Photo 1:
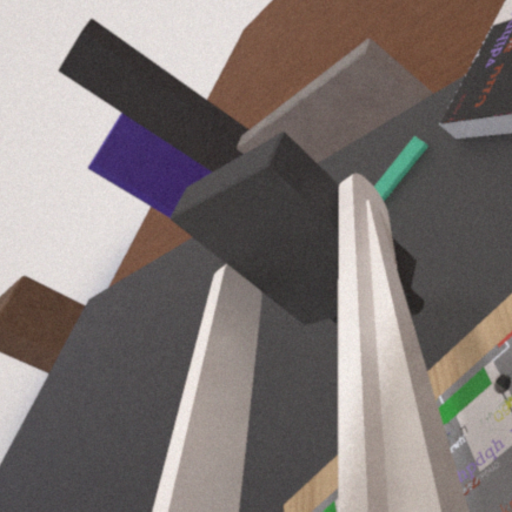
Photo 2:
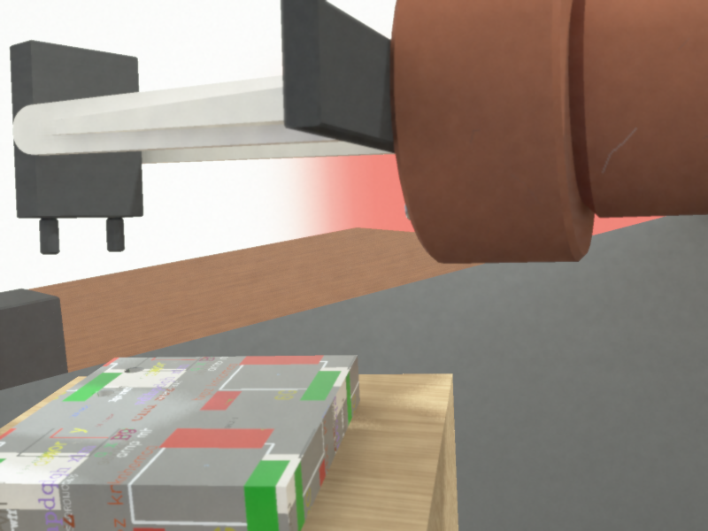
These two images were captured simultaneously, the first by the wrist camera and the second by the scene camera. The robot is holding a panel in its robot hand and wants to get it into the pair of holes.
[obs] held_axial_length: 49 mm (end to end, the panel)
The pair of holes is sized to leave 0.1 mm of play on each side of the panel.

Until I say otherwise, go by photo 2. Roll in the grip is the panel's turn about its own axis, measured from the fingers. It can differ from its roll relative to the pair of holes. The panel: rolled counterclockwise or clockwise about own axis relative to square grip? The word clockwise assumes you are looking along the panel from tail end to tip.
clockwise
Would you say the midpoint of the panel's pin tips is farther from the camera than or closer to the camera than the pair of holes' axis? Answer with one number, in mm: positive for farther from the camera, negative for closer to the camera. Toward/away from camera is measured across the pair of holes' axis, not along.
7.2
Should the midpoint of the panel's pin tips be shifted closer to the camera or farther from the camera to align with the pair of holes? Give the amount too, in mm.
closer, 7.2 mm
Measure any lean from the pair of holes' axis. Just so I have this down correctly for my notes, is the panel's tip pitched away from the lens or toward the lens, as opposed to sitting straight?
Toward
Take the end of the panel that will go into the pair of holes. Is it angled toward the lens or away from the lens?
Toward the lens
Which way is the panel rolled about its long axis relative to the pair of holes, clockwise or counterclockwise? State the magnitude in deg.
clockwise, 30°
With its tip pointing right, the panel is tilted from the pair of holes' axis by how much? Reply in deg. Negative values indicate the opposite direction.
-4
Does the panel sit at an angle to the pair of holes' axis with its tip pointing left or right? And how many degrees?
left, 4°
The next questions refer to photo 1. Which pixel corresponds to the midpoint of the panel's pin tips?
(383, 317)
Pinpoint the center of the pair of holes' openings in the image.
(473, 408)
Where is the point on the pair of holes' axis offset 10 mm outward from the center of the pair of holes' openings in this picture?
(444, 391)
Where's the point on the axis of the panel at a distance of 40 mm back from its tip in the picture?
(257, 207)
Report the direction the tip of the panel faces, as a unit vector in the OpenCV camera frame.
[0.65, 0.61, 0.45]
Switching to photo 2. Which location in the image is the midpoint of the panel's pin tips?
(84, 253)
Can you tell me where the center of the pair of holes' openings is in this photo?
(118, 381)
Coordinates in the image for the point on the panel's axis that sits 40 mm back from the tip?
(77, 89)
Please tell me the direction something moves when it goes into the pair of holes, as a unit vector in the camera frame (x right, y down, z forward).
[0.05, 0.98, 0.17]
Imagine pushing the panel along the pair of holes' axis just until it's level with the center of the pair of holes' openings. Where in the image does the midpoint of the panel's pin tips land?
(97, 376)
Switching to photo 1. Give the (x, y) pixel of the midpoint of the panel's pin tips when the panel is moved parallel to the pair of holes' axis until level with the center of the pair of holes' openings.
(475, 374)
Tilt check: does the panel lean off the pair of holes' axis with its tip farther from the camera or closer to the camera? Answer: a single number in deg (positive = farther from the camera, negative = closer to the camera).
4
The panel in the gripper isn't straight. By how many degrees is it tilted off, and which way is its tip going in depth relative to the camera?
4°, tip away from the camera
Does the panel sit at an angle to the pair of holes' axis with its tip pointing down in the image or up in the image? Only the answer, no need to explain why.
down
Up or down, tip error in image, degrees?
Down 7°
